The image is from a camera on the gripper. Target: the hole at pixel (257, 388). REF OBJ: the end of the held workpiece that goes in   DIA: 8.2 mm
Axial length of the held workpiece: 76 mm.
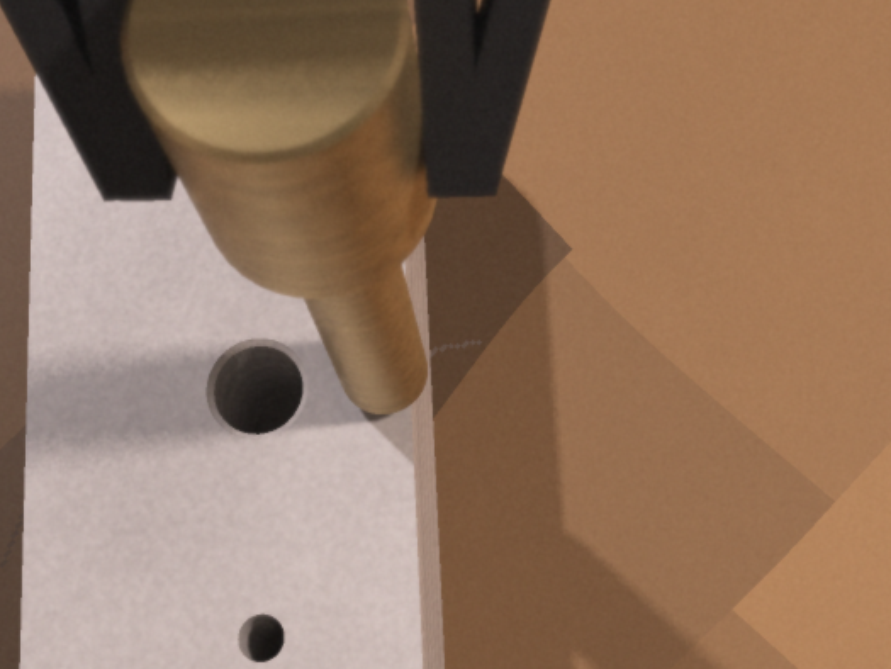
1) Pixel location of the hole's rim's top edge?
(259, 344)
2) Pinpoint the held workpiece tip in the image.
(383, 371)
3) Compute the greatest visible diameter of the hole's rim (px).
91 px
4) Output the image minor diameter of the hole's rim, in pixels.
85 px
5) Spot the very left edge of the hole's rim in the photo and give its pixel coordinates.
(212, 389)
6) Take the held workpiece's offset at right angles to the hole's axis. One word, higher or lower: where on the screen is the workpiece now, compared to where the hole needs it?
higher
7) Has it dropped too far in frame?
No
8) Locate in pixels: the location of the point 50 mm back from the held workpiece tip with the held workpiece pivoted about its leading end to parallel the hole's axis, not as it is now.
(296, 198)
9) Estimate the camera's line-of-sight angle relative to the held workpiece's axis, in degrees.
16°
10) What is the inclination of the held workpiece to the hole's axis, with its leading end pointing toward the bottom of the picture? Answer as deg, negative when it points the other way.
+1
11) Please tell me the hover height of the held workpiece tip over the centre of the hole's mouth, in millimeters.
2.1 mm
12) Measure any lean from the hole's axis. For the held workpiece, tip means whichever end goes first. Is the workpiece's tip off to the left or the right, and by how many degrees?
The left, 2°
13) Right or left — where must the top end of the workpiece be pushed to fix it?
It must be pushed to the left.
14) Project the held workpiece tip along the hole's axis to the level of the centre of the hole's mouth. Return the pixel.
(386, 376)
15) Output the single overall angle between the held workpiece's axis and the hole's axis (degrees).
2°
